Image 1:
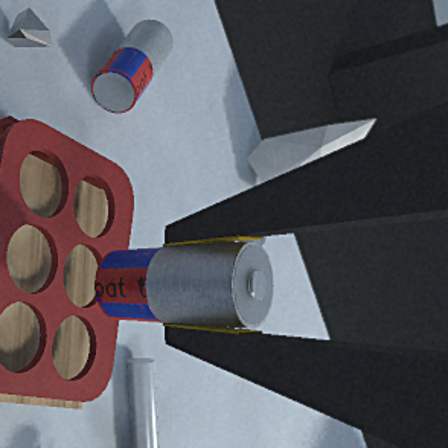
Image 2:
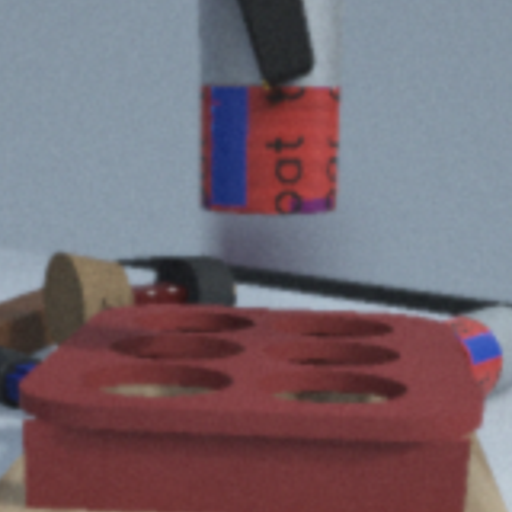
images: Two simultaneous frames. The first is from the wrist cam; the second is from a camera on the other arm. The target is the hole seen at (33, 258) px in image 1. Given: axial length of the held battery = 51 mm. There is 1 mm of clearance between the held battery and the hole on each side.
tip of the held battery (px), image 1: (117, 284)
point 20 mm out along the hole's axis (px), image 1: (71, 256)
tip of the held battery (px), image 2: (267, 209)
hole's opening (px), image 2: (177, 347)
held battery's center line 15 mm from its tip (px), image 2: (269, 125)
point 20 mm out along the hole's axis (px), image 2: (178, 246)
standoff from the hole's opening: 2.8 cm
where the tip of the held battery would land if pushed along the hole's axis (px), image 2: (263, 356)
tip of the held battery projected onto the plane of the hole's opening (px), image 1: (61, 284)
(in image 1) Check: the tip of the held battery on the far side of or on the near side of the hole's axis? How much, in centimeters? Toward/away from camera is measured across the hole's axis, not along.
1.6 cm to the far side
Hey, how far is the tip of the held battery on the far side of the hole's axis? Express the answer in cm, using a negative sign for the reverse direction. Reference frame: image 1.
1.6
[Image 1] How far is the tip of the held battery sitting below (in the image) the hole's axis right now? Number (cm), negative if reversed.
1.1
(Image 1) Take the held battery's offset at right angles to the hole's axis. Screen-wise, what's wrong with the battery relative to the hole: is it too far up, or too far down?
It's too far down on the screen.
